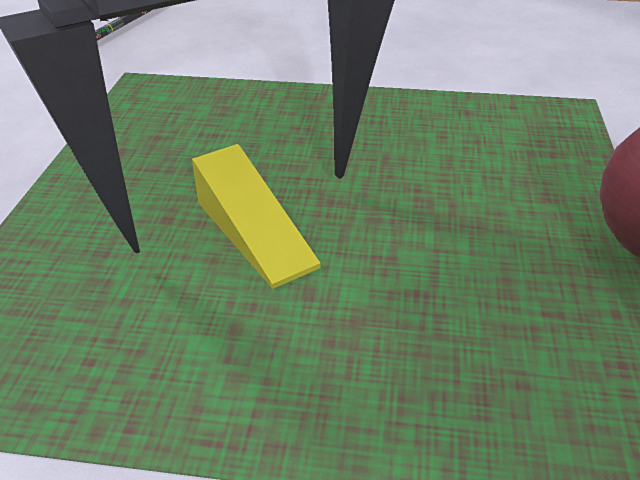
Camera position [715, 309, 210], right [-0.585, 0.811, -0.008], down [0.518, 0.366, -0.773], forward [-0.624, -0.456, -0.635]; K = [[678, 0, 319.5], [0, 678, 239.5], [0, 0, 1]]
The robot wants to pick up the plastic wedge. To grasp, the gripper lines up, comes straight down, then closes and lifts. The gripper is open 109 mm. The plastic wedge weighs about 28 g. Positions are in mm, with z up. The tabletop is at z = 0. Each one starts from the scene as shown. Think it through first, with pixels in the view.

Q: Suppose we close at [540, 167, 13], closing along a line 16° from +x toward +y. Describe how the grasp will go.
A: Open fingertips: [243, 350] and [335, 194]
Their height above the table: 13 mm
Way in: clear.
Between the pads: nothing. They close 6 mm short of it.
Answer: The fingers miss it, and close on air.

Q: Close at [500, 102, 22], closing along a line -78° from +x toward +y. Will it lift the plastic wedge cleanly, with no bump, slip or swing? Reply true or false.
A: Open fingertips: [151, 137] and [339, 181]
Their height above the table: 22 mm
Way in: clear.
The fingers overlap it by 5 mm from their tips.
They meet a corner or a slope.
That's too steep for friction to hold.
Answer: false

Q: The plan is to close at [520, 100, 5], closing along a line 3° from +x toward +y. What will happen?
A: Open fingertips: [139, 263] and [277, 155]
Their height above the table: 5 mm
Way in: clear.
The fingers overlap it by 23 mm from their tips.
Width at the pads: 29 mm
Once gripped, the pads press on it about 10° from head-on.
Weight: about 28 g
Center of mass: [244, 207], 21 mm horizontally from the middle of where it's gripped
The pads can hold that.
Answer: It's held firmly, and lifts cleanly.

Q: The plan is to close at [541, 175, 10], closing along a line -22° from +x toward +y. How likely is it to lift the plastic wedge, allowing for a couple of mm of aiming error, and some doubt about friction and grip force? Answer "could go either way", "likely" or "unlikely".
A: Open fingertips: [194, 324] and [407, 232]
Their height above the table: 10 mm
Way in: clear.
Between the pads: nothing. They close 30 mm to the side of it.
Answer: unlikely
